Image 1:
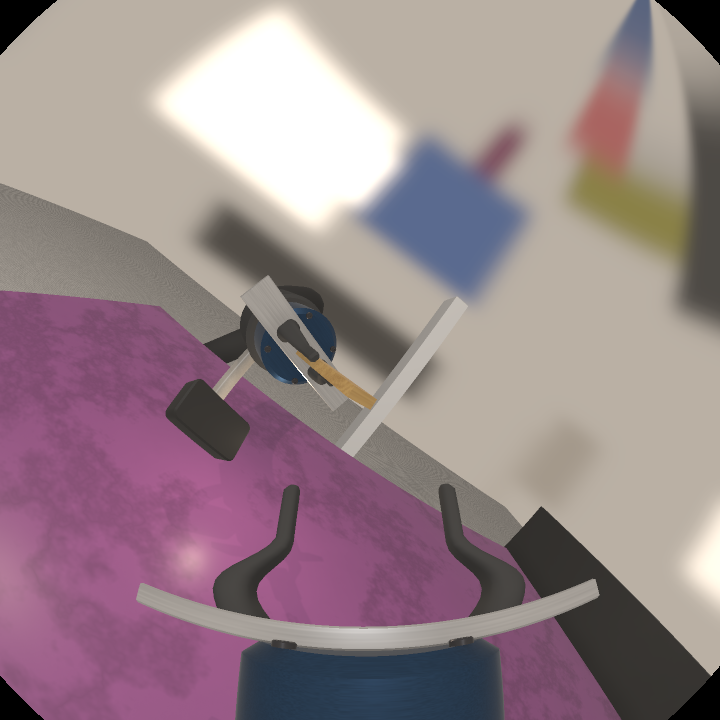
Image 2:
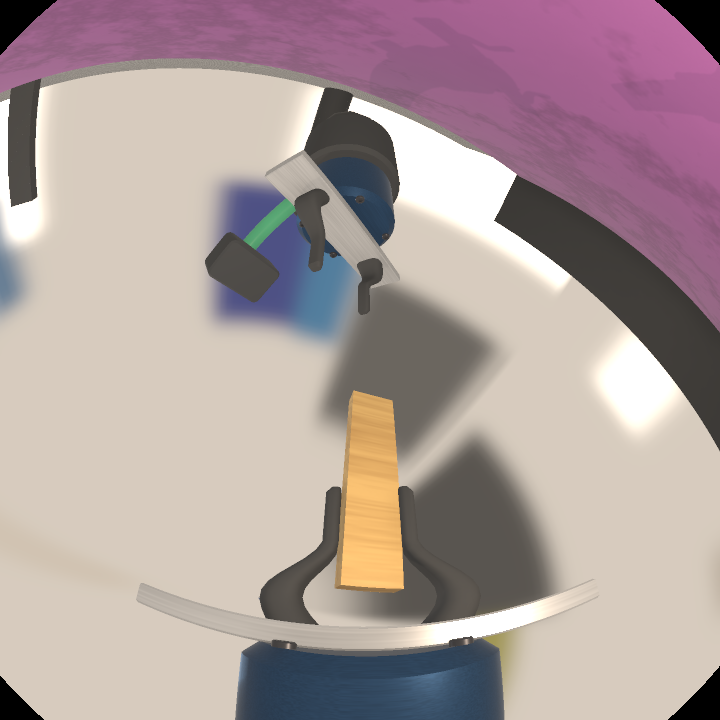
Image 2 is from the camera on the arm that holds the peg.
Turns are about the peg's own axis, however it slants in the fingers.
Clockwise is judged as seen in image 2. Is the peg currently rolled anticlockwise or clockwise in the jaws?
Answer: clockwise
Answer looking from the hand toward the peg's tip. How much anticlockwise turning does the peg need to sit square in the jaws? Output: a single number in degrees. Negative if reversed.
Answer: +18
